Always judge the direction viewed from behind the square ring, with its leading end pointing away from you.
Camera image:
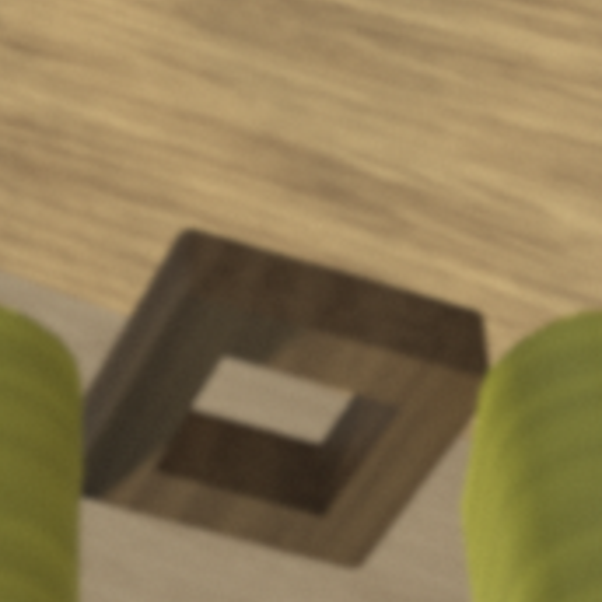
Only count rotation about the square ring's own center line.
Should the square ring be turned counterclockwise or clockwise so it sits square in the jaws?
counterclockwise
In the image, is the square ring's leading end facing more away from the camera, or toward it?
away
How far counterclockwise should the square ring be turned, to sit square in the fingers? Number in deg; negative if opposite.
19.9
